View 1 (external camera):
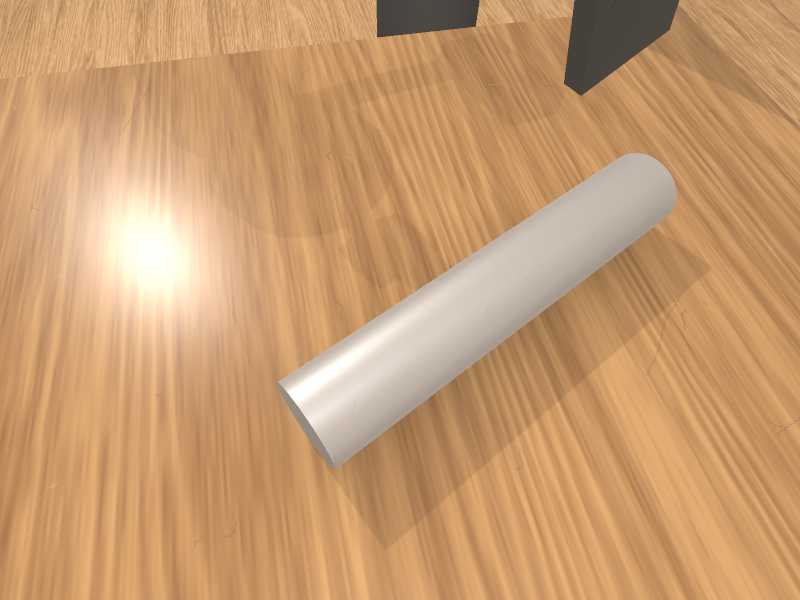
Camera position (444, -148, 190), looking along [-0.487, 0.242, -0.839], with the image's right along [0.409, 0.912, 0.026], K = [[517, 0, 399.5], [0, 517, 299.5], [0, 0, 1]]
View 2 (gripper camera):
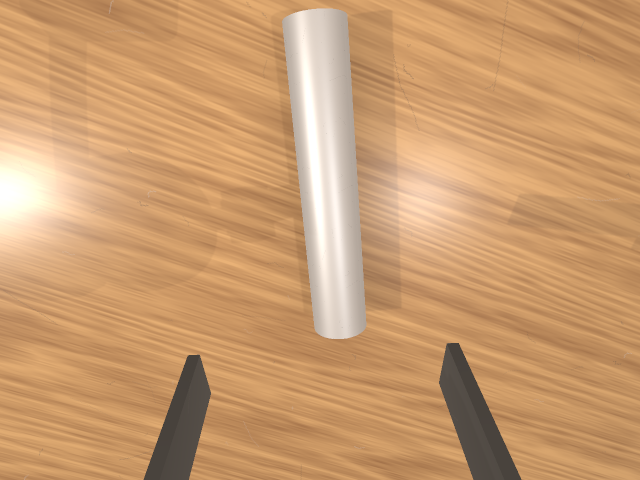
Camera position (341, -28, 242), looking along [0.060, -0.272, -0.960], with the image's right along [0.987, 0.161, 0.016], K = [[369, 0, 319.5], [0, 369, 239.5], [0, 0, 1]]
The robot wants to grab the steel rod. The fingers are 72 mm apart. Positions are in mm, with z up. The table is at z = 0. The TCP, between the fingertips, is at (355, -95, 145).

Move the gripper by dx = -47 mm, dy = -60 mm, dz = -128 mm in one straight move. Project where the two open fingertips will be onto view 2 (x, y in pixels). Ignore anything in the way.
(182, 322) and (289, 317)

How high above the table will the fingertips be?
17 mm

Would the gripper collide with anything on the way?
No

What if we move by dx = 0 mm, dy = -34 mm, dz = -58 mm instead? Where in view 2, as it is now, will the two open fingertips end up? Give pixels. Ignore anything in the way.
(234, 359) and (384, 352)

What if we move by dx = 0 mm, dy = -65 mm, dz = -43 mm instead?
(221, 434) and (376, 427)

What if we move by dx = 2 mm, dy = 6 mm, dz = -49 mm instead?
(244, 289) and (412, 281)

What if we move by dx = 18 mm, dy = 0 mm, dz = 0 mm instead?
(265, 380) and (499, 370)

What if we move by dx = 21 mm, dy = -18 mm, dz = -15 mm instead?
(273, 396) and (472, 387)

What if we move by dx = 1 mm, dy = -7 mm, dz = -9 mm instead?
(216, 373) and (430, 363)

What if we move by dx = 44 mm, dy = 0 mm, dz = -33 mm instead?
(340, 335) and (520, 327)
